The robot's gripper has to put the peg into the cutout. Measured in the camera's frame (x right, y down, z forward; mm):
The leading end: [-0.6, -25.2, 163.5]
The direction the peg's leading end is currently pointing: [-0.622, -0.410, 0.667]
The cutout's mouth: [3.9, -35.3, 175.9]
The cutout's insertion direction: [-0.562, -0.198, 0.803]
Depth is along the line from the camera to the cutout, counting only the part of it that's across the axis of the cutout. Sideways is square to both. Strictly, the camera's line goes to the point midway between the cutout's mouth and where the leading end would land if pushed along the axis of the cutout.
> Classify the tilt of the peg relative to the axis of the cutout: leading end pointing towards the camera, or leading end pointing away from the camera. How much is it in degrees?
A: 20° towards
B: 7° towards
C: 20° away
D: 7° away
B

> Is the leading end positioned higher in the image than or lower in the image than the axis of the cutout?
Lower

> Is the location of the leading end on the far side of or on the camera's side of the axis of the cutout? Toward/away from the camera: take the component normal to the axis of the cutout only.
Camera's side

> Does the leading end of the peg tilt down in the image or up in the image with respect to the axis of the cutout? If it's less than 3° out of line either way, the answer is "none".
Up
